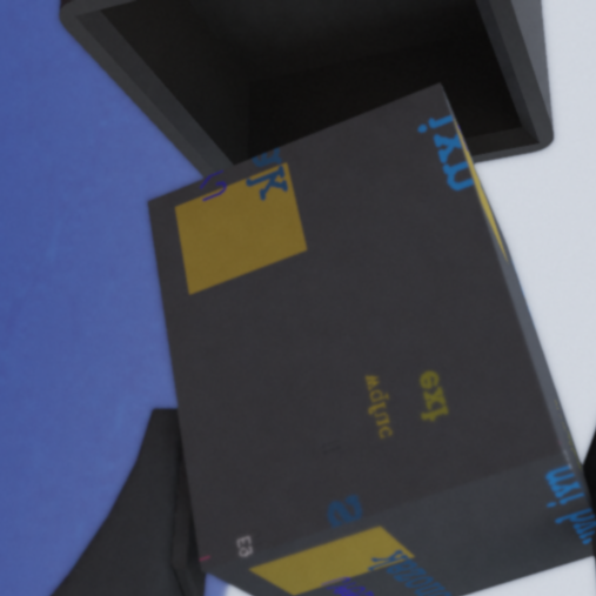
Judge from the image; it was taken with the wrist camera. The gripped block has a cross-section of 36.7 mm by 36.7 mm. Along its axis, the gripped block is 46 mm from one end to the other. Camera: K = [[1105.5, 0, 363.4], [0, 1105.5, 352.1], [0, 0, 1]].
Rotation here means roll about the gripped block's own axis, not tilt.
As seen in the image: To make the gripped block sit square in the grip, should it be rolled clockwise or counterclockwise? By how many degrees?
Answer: clockwise, 19°
